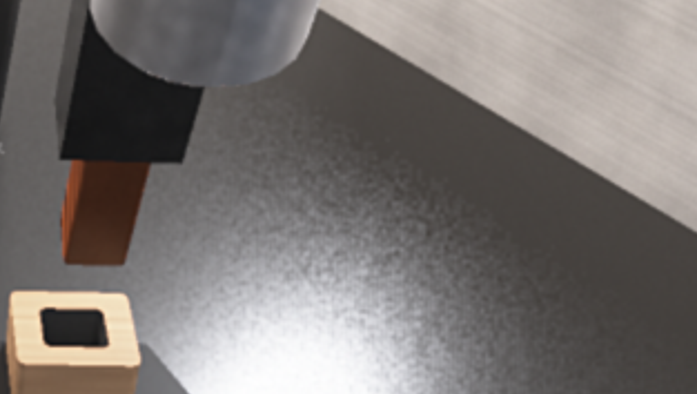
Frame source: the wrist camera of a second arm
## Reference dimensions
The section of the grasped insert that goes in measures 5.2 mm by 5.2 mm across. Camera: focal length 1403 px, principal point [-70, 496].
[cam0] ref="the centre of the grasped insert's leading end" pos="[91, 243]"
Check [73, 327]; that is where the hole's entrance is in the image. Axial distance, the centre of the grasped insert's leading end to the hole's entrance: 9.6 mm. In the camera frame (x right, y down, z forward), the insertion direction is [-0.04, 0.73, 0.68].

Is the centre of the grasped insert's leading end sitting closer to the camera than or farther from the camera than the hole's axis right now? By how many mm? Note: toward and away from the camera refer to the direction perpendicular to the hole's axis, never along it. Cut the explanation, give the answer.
1.0 mm closer
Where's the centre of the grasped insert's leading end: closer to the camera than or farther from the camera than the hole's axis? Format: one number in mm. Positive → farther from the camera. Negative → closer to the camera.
-1.0
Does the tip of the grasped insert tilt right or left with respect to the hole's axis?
left
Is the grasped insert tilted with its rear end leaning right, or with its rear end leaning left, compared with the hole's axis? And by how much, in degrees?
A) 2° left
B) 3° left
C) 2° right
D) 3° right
D
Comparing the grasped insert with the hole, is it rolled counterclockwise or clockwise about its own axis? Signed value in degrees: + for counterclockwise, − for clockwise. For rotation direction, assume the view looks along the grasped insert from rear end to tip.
0
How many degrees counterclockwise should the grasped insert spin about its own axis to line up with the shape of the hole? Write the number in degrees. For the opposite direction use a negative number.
0
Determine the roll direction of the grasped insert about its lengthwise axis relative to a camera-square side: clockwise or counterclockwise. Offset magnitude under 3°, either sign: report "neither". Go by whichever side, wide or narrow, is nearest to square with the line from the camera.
counterclockwise
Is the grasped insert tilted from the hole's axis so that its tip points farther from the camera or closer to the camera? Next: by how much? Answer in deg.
15° farther
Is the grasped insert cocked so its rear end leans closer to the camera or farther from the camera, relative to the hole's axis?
closer
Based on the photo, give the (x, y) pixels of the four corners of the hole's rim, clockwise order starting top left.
[38, 307], [103, 308], [110, 348], [43, 347]
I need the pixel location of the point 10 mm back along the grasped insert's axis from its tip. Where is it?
[111, 157]
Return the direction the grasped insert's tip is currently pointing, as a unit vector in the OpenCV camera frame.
[-0.06, 0.51, 0.86]
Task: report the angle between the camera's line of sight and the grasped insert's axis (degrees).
42
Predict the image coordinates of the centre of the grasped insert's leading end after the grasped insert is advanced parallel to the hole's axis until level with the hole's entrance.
[78, 334]
